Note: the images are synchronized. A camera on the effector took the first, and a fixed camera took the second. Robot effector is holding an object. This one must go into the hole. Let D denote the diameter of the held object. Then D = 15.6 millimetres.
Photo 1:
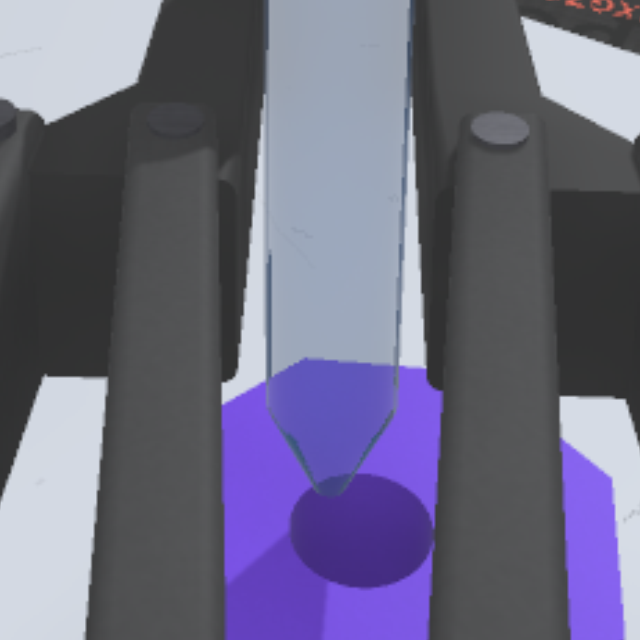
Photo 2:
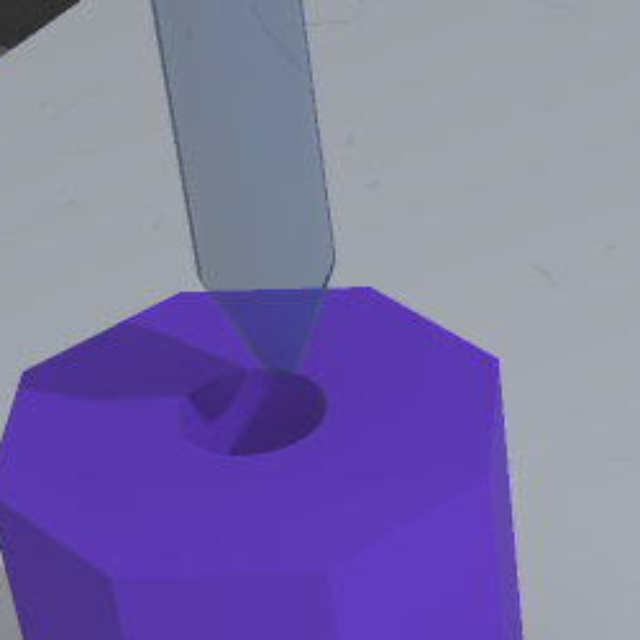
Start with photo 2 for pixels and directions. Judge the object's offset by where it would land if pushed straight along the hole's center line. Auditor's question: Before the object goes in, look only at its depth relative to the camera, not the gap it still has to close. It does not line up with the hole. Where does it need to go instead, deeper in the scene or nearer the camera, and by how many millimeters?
Nearer the camera, 3.4 mm
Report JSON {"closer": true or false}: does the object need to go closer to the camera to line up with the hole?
{"closer": true}
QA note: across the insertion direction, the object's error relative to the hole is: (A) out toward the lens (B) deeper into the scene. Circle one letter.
B
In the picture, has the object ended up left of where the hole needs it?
No
